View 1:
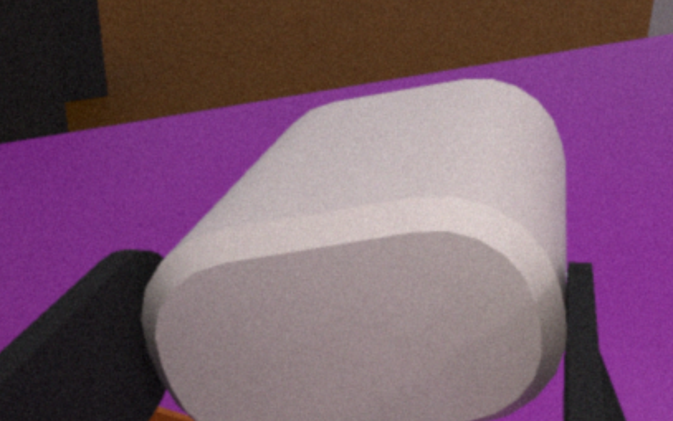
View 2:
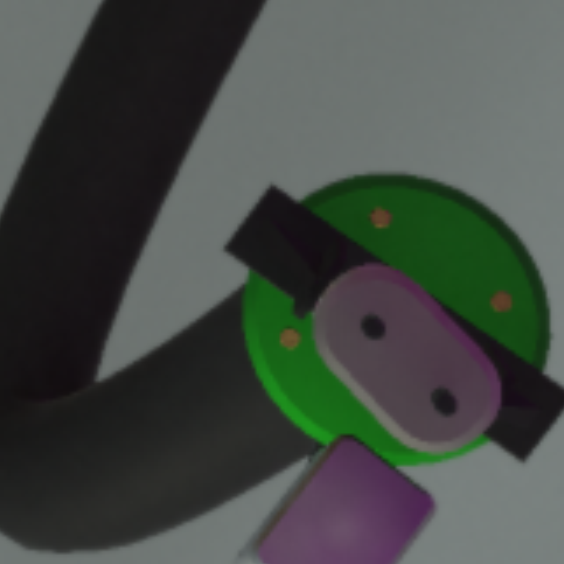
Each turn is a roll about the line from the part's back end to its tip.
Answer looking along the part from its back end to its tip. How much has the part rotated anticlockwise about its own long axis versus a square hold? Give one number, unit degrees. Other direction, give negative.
+12.0

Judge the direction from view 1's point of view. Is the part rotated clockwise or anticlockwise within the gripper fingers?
Anticlockwise
